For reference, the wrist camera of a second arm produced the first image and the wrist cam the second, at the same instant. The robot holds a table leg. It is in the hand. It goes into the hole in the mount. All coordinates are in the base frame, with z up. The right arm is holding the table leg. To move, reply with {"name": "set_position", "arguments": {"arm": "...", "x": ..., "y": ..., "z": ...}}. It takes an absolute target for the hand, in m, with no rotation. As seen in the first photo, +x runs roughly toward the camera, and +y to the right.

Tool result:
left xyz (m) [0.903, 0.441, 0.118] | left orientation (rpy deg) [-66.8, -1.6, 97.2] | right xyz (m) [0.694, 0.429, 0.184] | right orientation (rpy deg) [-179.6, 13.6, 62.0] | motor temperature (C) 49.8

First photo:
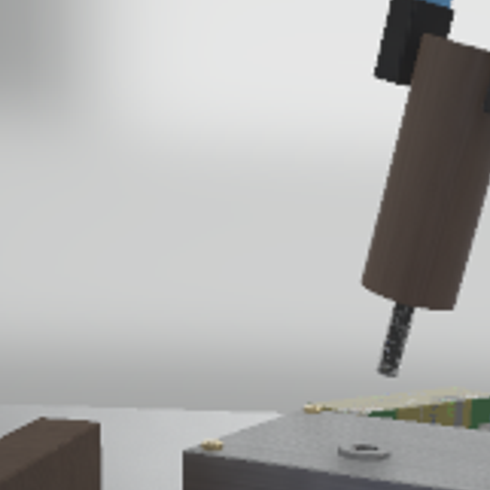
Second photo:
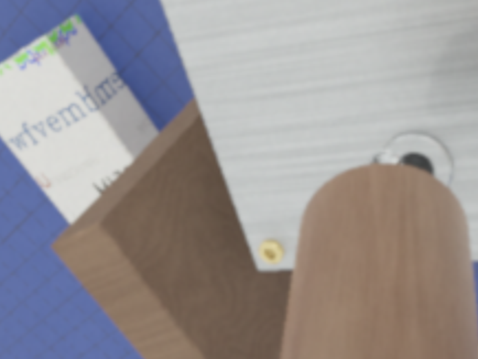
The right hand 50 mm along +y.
{"name": "set_position", "arguments": {"arm": "right", "x": 0.694, "y": 0.479, "z": 0.184}}

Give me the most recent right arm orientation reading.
[-179.6, 13.6, 62.0]
